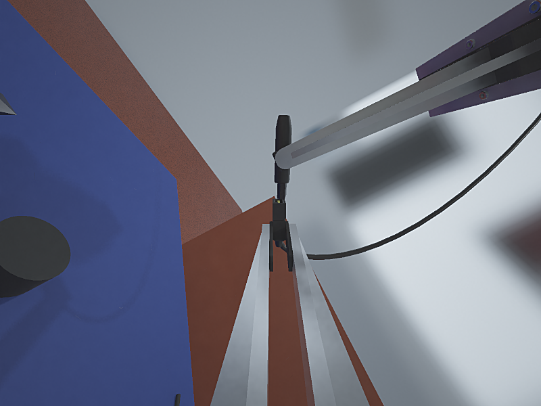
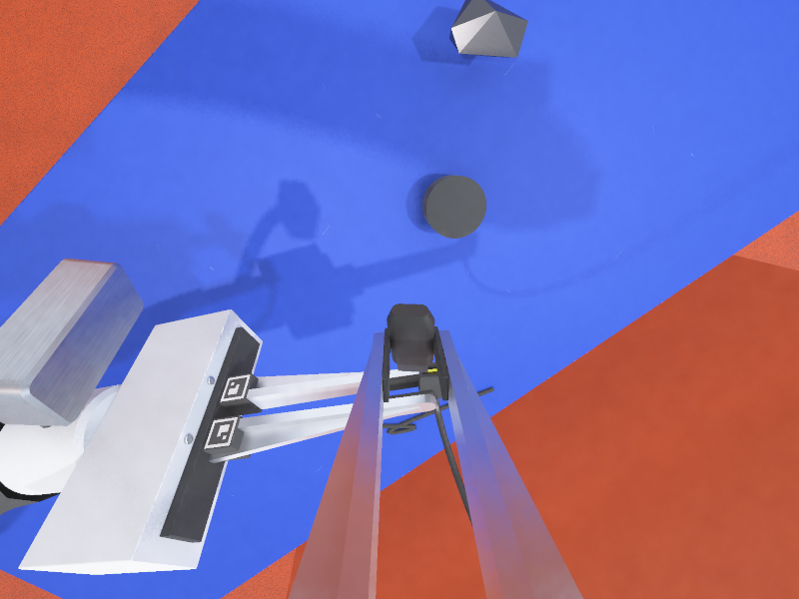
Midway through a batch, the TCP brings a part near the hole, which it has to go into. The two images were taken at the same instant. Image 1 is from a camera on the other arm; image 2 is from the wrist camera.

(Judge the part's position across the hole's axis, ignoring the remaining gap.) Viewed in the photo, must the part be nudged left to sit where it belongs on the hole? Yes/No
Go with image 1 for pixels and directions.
Yes
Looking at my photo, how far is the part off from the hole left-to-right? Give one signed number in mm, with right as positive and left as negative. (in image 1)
+2 mm
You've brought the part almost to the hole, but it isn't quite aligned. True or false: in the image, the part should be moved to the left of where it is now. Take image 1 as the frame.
True
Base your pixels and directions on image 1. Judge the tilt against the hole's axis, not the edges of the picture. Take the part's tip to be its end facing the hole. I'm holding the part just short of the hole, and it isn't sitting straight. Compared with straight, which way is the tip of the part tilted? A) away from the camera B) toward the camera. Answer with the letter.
A
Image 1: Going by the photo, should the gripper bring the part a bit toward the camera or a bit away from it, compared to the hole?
A bit away from the camera, 12 mm.
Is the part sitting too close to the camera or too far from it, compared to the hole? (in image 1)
Too close
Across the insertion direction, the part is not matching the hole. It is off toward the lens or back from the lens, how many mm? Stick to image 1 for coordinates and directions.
Toward the lens, 12 mm.
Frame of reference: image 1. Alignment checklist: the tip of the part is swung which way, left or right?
left
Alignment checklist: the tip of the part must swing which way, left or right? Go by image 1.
right
